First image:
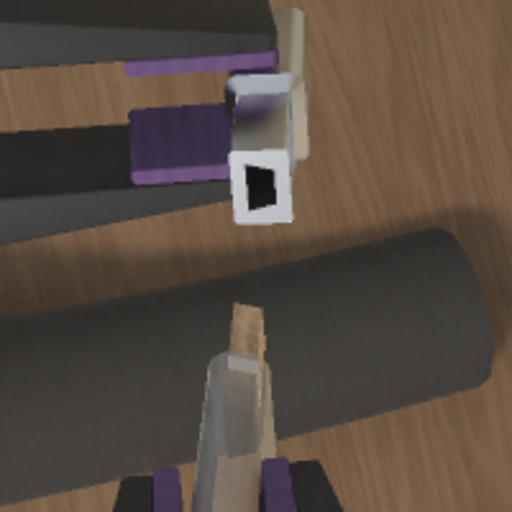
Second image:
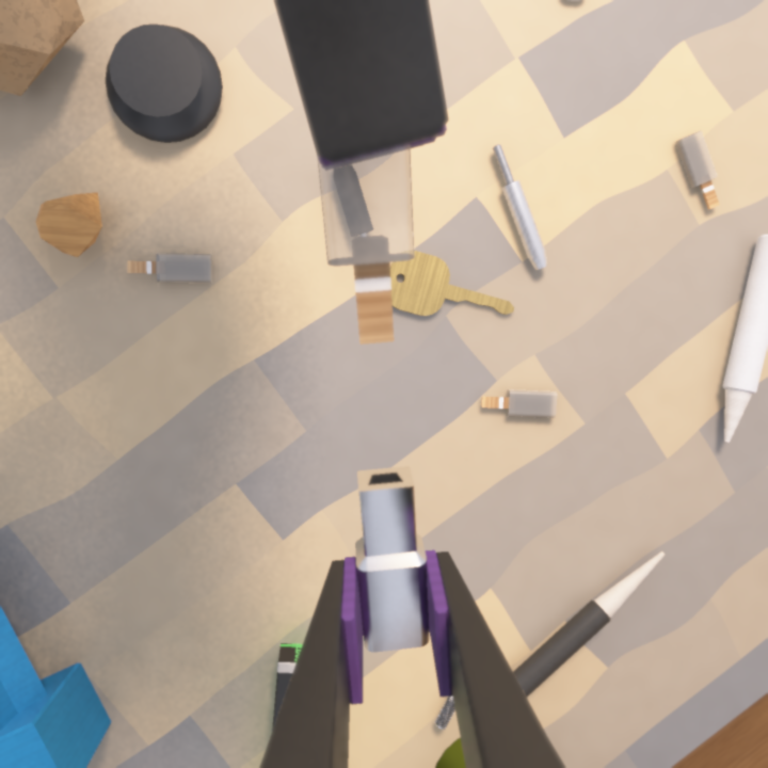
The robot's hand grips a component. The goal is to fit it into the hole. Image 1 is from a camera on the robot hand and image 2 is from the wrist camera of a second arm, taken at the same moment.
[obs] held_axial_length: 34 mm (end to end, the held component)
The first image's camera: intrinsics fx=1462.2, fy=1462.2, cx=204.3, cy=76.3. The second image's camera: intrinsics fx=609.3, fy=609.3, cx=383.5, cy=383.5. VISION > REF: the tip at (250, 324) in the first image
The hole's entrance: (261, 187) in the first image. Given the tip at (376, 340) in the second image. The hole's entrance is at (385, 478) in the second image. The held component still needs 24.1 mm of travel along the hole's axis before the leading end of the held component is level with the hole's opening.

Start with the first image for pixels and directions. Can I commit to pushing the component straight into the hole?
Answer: Yes. It's lined up and straight, so slide it straight in.
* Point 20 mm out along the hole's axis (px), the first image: (252, 297)
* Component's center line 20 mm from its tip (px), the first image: (236, 475)
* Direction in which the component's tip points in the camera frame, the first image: [0.08, -0.44, 0.89]
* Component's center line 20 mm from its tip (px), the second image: (366, 201)
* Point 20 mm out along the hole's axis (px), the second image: (377, 366)
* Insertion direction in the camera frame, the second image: [0.06, 0.91, 0.40]
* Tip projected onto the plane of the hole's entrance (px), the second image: (385, 478)
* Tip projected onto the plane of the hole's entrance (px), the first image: (261, 188)
